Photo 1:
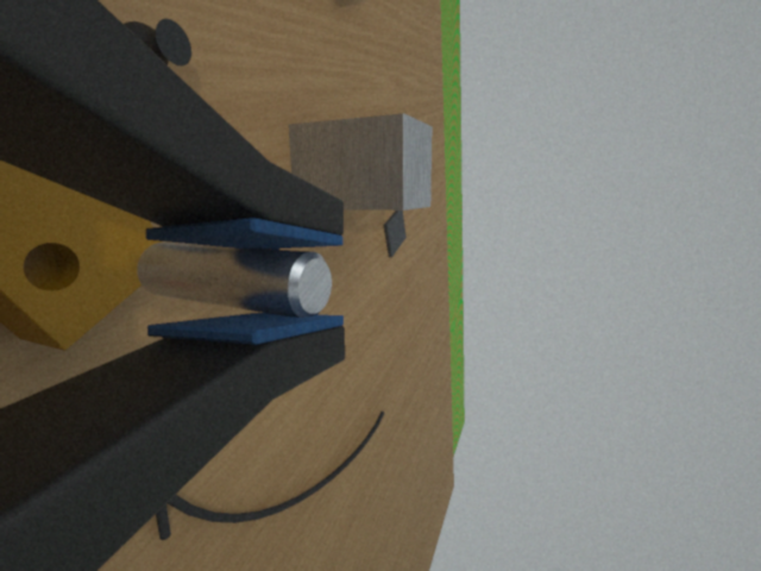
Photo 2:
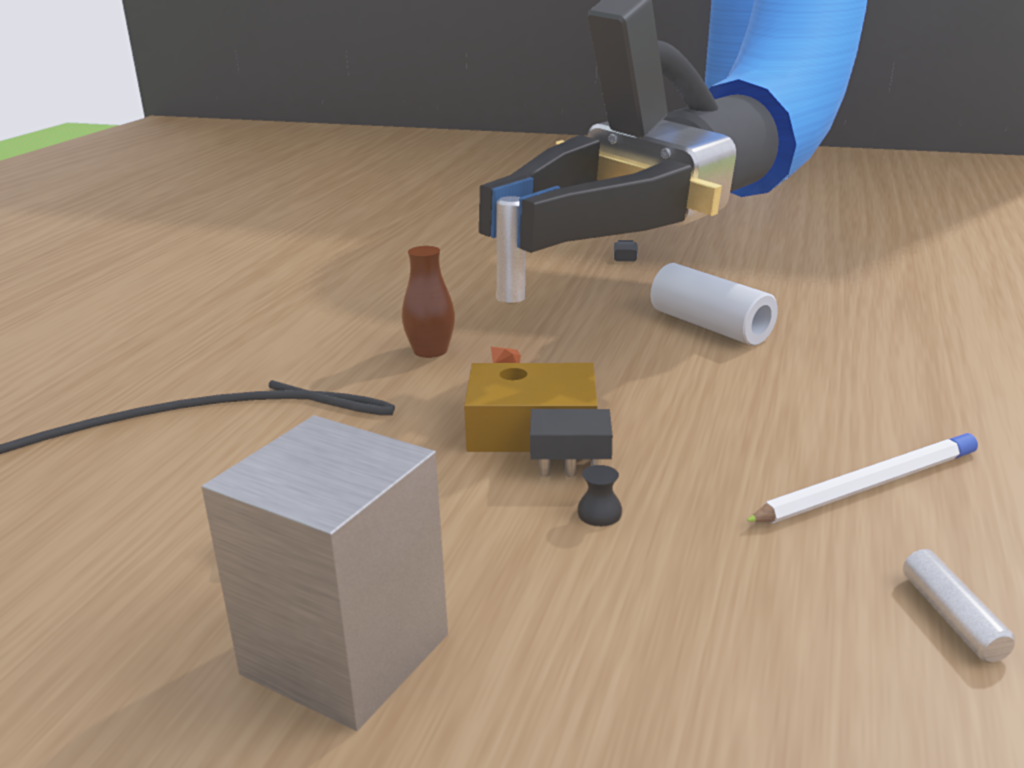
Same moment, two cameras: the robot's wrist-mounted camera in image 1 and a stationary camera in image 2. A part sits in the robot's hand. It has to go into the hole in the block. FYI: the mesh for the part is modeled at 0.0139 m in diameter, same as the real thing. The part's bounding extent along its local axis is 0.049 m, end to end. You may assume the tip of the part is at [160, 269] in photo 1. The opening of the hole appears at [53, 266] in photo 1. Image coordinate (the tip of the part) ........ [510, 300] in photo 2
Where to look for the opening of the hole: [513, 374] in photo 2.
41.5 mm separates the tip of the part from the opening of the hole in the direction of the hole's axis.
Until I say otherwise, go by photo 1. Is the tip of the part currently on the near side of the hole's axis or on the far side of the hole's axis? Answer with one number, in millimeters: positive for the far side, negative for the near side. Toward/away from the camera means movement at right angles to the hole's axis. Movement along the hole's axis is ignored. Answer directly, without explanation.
3
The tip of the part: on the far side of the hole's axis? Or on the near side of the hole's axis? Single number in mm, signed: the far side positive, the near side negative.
3
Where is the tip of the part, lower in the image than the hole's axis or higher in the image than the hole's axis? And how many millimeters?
3 mm higher
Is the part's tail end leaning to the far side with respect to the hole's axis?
No
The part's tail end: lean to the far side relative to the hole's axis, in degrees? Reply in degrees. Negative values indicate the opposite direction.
-3
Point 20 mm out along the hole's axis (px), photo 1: [95, 271]
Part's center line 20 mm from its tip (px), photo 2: [511, 260]
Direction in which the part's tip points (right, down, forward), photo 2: [-0.01, 0.91, 0.41]
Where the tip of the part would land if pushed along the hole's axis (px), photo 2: [512, 377]
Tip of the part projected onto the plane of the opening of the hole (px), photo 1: [65, 259]
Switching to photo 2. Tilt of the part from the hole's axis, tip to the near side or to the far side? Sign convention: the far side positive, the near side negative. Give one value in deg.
-2
